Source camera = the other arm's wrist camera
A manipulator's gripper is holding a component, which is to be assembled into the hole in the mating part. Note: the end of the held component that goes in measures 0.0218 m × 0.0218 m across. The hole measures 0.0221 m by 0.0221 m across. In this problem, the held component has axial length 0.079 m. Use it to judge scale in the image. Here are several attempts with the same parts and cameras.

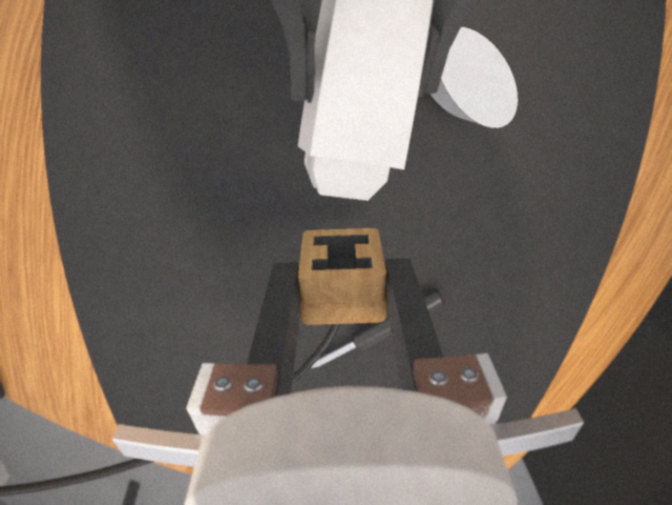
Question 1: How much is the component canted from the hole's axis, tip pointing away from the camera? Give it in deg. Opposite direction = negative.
-17
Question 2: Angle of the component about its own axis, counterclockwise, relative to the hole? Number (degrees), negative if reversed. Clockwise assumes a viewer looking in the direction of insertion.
10
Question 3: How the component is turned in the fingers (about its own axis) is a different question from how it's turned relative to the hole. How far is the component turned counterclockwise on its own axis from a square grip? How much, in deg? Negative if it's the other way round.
2
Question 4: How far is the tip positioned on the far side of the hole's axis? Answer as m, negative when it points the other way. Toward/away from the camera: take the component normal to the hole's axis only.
-0.015
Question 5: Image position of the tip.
(339, 192)
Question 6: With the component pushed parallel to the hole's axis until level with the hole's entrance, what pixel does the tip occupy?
(342, 275)
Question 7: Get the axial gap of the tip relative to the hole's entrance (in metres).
0.033 m

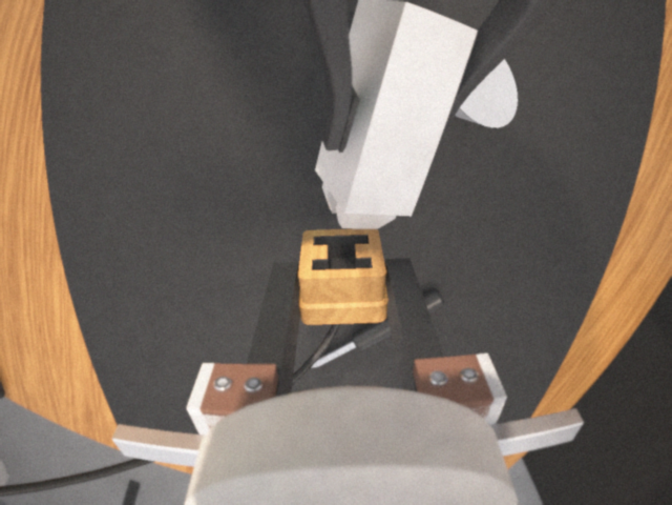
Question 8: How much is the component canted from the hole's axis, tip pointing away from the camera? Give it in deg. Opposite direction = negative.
-2
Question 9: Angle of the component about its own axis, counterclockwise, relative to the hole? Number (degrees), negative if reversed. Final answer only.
19
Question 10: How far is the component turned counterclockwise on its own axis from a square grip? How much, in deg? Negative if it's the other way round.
0
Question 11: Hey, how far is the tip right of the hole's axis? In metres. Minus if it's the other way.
0.005
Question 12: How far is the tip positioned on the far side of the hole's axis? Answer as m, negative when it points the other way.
0.004
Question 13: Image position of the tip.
(353, 218)
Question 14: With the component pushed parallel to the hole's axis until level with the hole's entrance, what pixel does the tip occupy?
(353, 244)
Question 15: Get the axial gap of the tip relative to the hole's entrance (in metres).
0.012 m

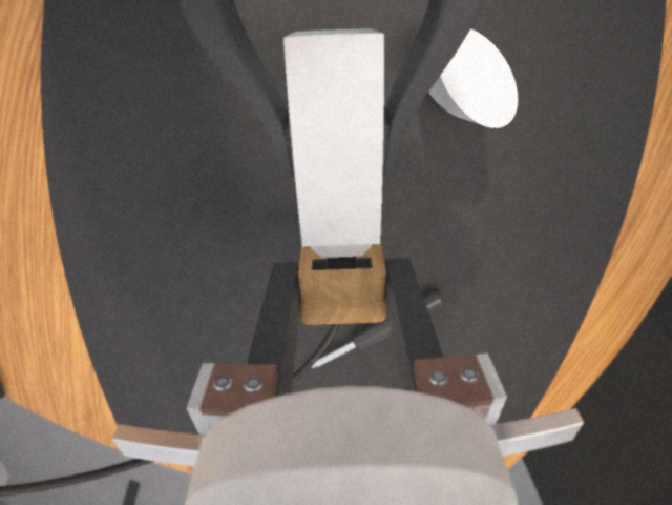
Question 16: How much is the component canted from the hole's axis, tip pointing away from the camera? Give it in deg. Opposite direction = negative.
0
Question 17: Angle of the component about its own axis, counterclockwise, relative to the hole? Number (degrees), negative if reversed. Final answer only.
0
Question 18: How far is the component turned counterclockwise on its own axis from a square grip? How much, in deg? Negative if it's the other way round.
0
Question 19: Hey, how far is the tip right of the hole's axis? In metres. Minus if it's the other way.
0.000
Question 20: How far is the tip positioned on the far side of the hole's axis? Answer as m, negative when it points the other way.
0.000
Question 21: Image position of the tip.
(341, 245)
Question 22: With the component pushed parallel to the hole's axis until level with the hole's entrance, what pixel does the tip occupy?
(341, 251)
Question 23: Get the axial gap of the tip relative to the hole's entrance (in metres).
0.003 m

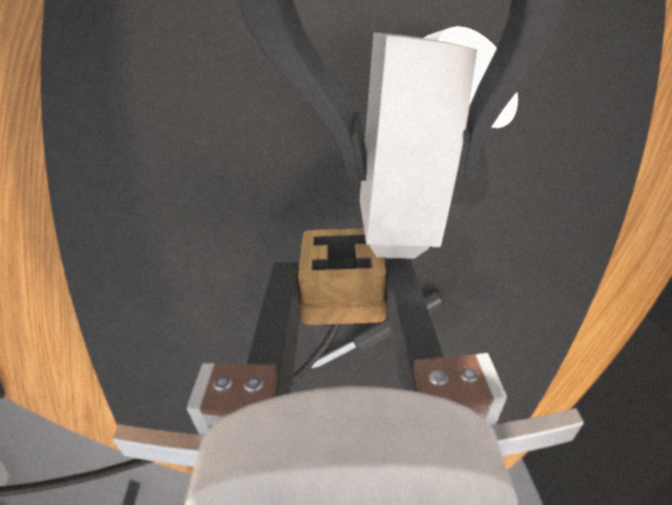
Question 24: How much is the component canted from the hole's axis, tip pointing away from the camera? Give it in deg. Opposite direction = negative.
-2
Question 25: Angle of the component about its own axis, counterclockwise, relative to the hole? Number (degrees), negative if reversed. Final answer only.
1
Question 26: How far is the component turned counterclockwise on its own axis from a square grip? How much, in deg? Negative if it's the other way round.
11
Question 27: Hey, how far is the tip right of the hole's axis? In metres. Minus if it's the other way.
0.020
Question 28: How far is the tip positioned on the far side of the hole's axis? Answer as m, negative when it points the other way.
0.002
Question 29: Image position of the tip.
(393, 246)
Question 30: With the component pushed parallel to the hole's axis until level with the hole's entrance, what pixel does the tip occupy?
(393, 248)
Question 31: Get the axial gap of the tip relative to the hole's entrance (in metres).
0.001 m

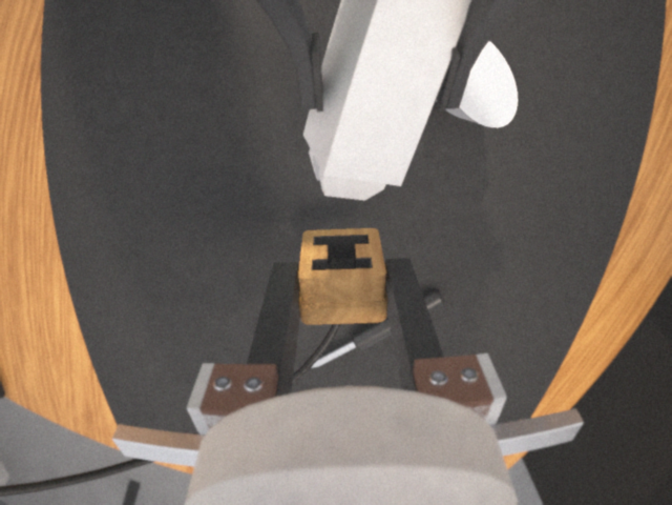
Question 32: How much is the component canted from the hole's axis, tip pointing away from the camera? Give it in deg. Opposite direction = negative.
0
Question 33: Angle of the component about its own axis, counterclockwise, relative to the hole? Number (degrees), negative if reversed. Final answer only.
15
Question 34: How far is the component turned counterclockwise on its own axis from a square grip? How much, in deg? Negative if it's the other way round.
15
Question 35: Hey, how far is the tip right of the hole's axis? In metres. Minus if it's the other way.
0.000
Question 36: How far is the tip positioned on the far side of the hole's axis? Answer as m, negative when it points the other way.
0.000
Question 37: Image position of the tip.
(339, 187)
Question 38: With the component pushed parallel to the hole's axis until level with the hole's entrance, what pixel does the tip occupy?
(341, 251)
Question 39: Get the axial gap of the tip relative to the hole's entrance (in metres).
0.028 m

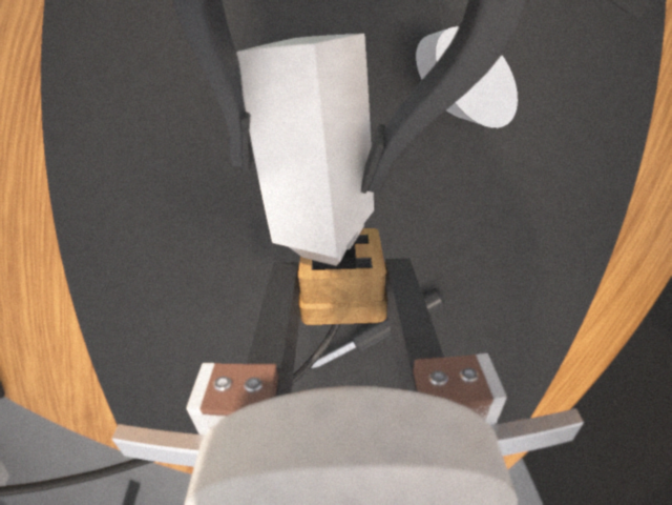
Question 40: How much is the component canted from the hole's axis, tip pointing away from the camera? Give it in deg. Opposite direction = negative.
0
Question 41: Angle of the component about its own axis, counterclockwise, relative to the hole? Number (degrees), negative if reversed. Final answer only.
-27
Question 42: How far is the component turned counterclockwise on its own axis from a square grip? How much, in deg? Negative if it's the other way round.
-24
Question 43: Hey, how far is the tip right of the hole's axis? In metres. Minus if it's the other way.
-0.005
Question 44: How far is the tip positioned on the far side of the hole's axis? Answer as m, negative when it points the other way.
0.000
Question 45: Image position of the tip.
(328, 250)
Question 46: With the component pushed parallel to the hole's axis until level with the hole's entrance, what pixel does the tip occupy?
(328, 252)
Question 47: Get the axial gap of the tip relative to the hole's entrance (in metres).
0.001 m

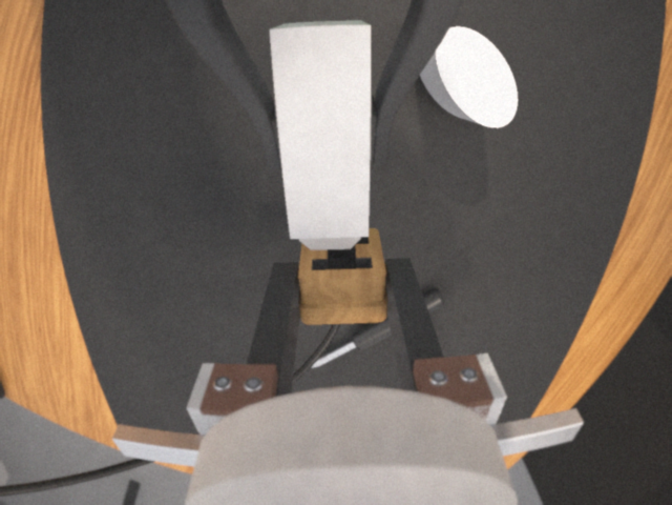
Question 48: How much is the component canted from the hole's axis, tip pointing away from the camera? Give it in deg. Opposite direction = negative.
1
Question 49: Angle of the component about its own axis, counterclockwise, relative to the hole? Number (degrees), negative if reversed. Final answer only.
0
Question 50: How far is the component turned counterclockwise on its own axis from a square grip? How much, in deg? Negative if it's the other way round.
0
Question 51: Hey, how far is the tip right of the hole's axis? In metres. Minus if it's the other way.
-0.004
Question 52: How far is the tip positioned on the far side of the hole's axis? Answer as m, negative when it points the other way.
0.001
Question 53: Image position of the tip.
(330, 238)
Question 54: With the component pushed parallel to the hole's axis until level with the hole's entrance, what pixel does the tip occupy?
(331, 249)
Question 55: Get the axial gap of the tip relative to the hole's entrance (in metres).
0.006 m

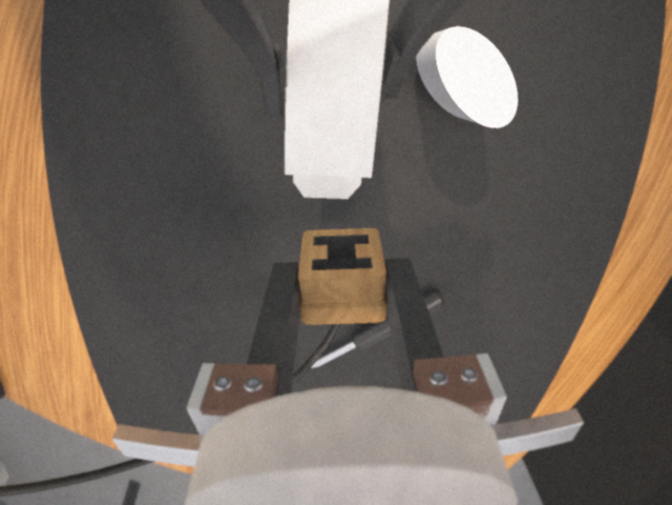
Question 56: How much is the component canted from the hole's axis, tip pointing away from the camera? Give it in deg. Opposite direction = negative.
-3
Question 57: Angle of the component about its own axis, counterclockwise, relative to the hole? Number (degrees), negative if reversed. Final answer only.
2
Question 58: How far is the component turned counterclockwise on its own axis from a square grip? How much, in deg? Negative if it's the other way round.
-12
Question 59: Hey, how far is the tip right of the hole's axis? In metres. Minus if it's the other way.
-0.005
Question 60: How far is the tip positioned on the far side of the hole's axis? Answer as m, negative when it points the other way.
0.000
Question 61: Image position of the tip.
(325, 189)
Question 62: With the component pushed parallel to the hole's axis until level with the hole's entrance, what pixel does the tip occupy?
(329, 251)
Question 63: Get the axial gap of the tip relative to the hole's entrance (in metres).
0.028 m
